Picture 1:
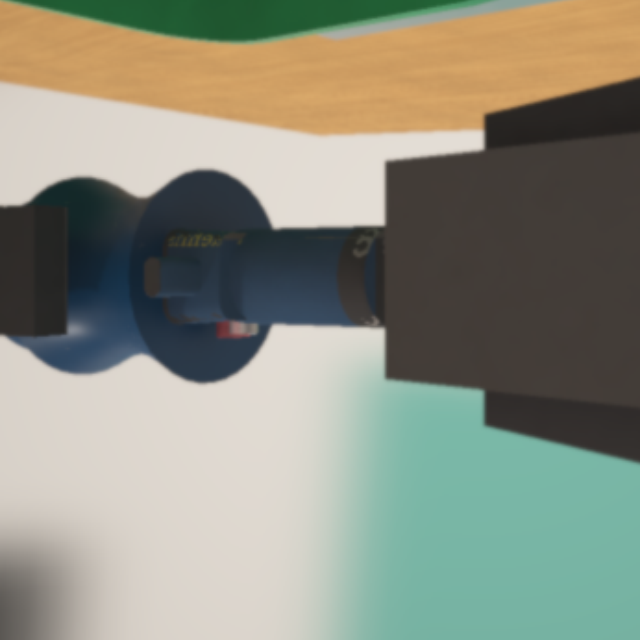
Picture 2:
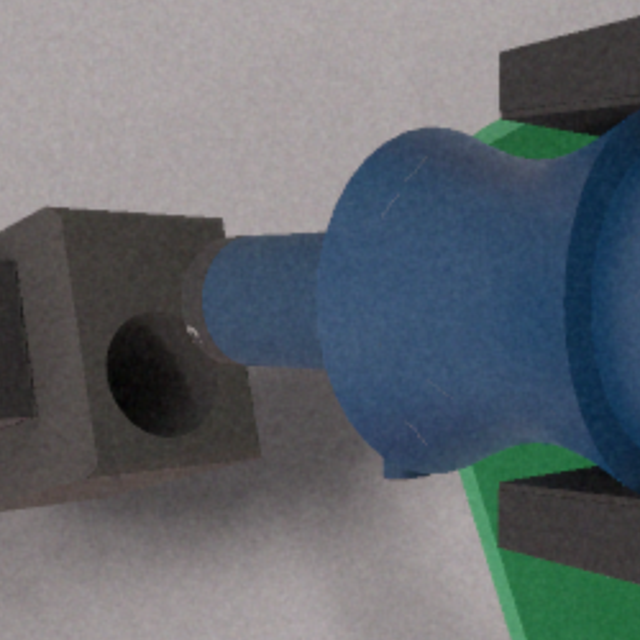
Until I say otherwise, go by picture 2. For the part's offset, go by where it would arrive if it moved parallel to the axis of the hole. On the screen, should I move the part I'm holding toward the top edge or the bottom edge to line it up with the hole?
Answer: bottom

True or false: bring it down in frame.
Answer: True

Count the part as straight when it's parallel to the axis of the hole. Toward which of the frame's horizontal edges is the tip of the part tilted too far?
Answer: Toward the top edge

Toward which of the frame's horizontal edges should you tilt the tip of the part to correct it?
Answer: Toward the bottom edge

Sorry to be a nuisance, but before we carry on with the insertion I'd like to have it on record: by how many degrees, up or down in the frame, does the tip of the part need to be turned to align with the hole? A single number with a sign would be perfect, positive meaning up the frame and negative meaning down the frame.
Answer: -13°
